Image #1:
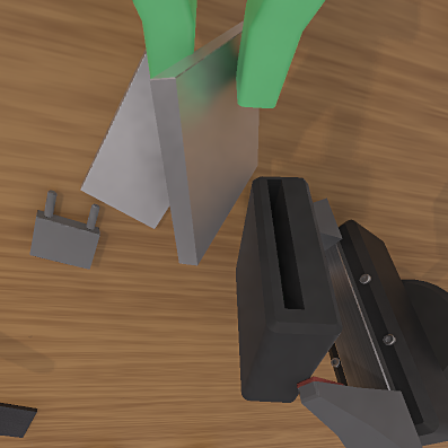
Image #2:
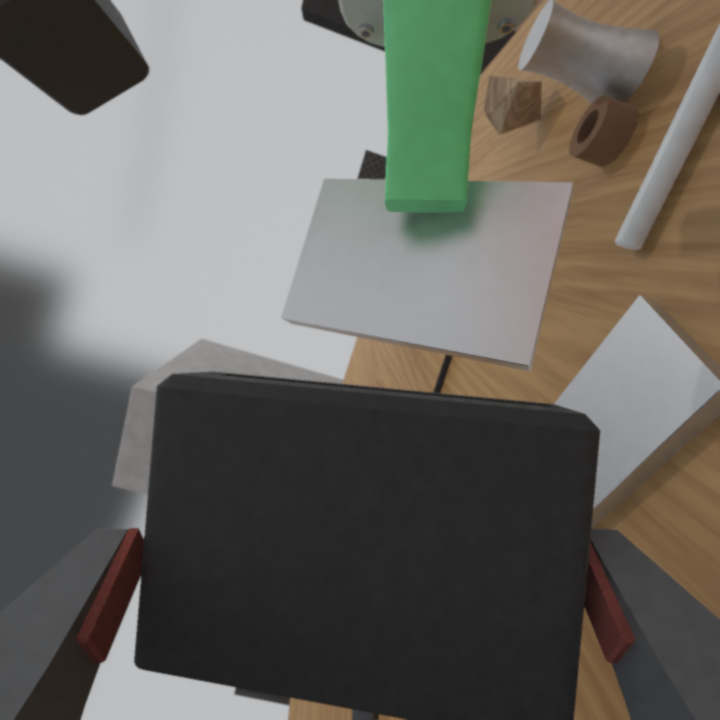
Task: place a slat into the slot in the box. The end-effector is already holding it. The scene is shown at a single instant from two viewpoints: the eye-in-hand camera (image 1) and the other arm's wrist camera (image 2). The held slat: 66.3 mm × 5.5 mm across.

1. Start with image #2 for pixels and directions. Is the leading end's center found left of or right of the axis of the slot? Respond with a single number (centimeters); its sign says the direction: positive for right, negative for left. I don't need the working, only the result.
0.16
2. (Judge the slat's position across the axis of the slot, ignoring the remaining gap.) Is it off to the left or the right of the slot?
right
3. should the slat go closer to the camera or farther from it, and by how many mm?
closer to the camera, 21.9 mm
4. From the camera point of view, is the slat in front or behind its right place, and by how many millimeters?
Behind, 21.9 mm
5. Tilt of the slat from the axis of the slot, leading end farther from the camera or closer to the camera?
closer
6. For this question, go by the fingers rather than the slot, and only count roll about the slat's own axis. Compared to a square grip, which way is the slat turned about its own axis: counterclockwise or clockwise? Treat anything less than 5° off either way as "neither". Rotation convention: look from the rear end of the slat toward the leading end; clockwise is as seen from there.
clockwise
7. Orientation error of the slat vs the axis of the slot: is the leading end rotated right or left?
left
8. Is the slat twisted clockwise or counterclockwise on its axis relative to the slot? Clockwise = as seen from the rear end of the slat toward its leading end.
clockwise
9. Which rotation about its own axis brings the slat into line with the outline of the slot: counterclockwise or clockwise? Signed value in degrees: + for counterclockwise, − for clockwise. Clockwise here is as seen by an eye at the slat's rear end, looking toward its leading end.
19
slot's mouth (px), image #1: x=283, y=235
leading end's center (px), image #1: x=224, y=207
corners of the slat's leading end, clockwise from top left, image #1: x=243, y=165, x=257, y=166, x=197, y=266, x=179, y=263
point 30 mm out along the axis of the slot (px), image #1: x=308, y=152
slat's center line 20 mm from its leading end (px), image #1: x=221, y=142
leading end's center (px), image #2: x=391, y=342
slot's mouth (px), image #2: x=380, y=389
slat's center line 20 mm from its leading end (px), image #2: x=412, y=267
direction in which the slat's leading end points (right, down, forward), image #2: [-0.27, 0.96, -0.11]
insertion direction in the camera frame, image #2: [-0.09, 1.00, 0.01]
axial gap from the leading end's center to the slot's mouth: 1.06 cm
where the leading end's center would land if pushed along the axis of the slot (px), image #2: x=388, y=383
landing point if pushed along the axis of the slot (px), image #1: x=221, y=232
